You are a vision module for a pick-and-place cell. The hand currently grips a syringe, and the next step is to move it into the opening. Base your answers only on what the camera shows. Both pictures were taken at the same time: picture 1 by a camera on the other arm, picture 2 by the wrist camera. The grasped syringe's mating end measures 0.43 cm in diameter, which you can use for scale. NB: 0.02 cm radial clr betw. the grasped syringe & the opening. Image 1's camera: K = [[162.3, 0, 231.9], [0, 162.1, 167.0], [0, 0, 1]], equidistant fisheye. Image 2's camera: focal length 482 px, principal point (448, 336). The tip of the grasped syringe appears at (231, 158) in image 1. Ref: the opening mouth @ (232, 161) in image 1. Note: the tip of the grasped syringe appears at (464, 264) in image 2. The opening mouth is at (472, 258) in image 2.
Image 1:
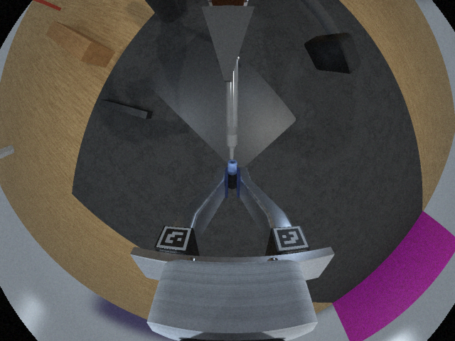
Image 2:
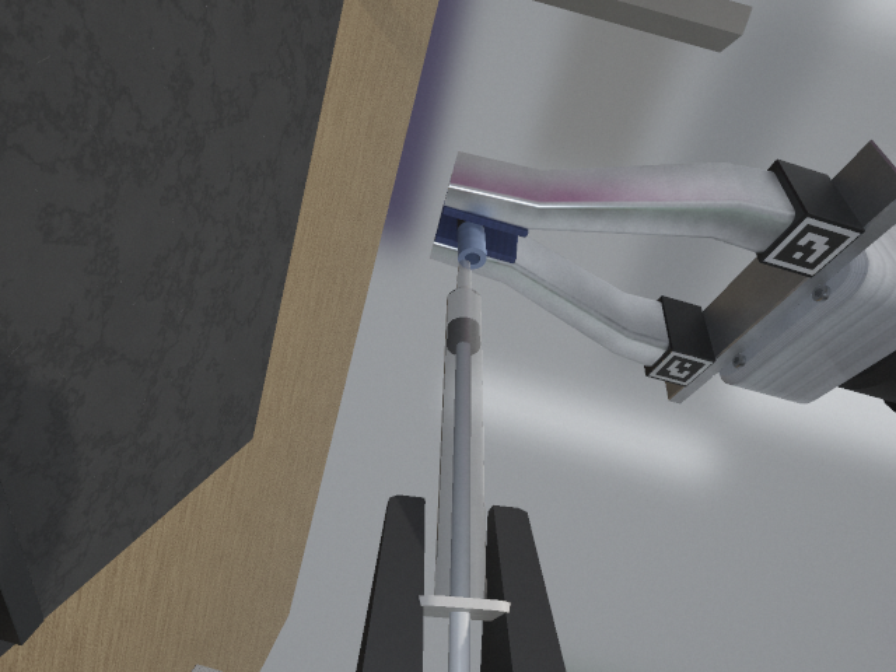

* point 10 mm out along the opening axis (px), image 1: (232, 151)
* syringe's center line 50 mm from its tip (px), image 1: (232, 102)
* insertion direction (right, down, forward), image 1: [0.00, 0.84, 0.54]
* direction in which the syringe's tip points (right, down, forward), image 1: [-0.01, 0.86, 0.50]
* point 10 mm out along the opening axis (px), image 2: (473, 283)
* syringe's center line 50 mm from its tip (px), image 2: (462, 420)
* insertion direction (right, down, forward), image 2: [-0.01, -0.78, 0.62]
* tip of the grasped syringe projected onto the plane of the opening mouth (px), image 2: (464, 259)
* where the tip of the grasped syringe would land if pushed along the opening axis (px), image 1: (231, 160)

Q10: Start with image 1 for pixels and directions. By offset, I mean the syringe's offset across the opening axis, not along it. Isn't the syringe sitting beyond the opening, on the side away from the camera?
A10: Yes

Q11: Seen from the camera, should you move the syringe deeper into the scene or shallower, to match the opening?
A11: Shallower

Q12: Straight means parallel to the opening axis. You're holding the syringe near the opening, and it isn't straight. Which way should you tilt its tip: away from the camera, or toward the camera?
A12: away
